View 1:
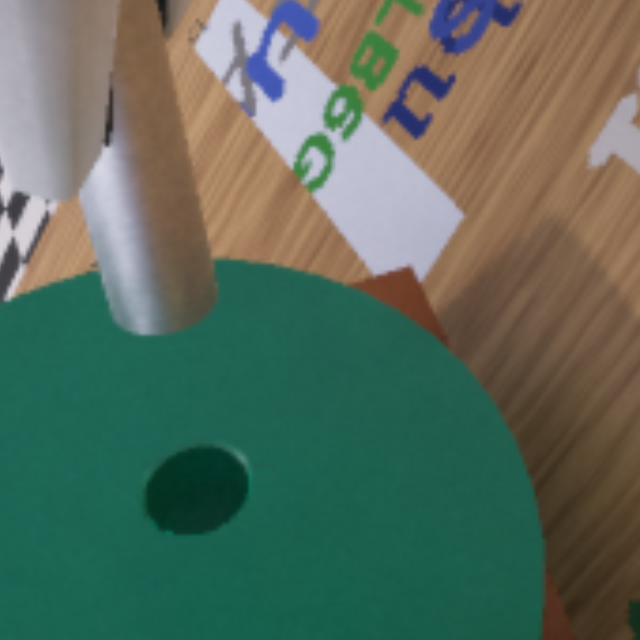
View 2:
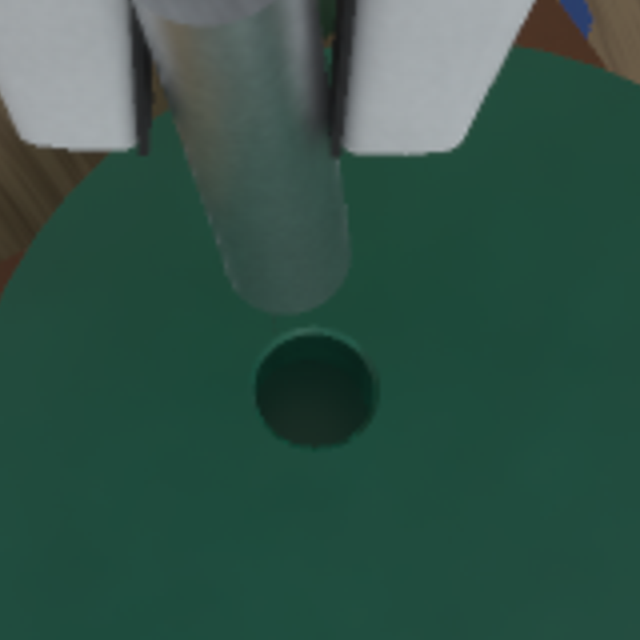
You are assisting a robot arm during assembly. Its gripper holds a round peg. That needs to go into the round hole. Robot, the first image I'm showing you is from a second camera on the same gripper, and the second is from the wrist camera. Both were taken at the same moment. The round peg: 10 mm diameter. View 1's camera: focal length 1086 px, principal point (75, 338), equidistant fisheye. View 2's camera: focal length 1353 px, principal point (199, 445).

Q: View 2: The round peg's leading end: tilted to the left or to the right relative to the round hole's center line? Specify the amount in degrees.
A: right, 9 deg

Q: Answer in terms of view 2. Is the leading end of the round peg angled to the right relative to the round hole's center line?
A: yes

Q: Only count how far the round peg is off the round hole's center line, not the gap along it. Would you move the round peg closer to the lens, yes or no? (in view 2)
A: Yes

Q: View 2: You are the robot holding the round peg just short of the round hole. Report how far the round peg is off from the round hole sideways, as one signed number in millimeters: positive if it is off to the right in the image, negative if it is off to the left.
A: -4.0 mm

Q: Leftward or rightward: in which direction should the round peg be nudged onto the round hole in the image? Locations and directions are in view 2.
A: Rightward
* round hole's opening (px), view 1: (194, 486)
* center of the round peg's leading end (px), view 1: (164, 299)
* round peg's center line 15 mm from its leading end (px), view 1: (130, 159)
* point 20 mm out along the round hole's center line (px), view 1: (144, 367)
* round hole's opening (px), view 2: (314, 388)
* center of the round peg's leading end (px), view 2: (287, 256)
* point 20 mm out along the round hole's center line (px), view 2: (329, 310)
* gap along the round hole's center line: 25.6 mm
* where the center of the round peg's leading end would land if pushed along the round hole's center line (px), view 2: (276, 365)
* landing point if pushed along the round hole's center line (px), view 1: (225, 462)

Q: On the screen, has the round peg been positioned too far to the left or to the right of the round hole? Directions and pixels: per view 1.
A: It has been positioned too far to the right.

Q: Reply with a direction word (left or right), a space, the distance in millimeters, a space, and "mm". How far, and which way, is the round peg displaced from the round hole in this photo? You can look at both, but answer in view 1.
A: right 4.1 mm
